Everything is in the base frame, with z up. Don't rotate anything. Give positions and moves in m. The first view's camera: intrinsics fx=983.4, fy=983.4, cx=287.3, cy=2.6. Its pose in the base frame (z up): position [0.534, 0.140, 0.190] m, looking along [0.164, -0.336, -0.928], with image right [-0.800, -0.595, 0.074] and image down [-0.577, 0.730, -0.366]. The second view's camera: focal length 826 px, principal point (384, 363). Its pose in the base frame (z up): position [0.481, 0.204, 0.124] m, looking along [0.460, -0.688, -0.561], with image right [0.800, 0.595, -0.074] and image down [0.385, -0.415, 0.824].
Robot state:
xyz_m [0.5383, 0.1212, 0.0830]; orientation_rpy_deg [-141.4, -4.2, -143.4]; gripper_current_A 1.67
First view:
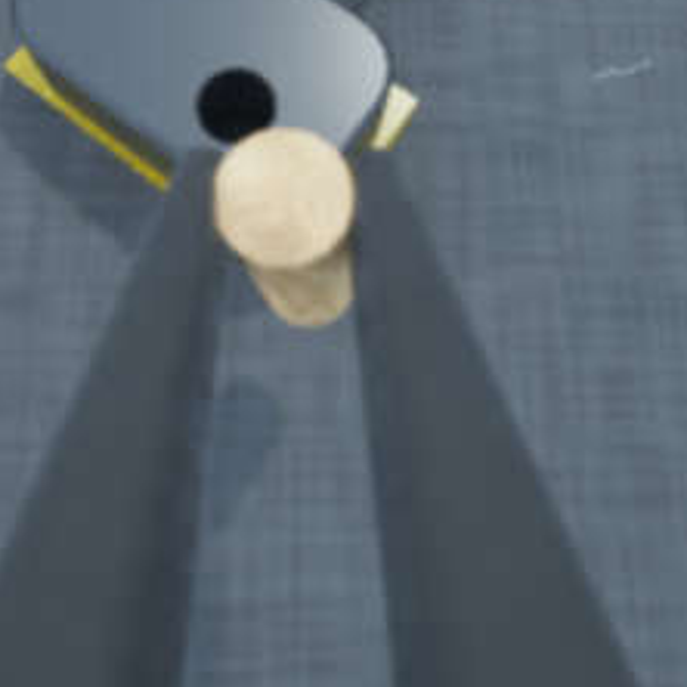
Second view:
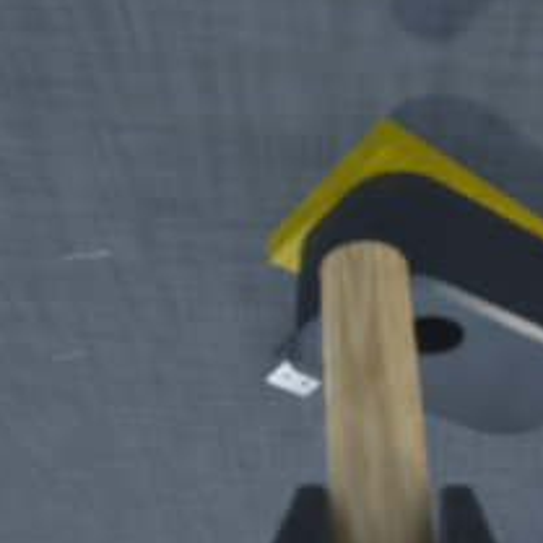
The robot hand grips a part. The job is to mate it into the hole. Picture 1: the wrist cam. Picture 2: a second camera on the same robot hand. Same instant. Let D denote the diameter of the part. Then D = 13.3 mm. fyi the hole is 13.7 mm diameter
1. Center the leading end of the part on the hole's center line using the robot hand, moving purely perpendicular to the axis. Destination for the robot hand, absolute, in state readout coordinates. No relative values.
[0.5652, 0.1046, 0.0805]
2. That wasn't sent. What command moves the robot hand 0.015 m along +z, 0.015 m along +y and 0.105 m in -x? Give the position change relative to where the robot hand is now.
[-0.1050, 0.0150, 0.0150]
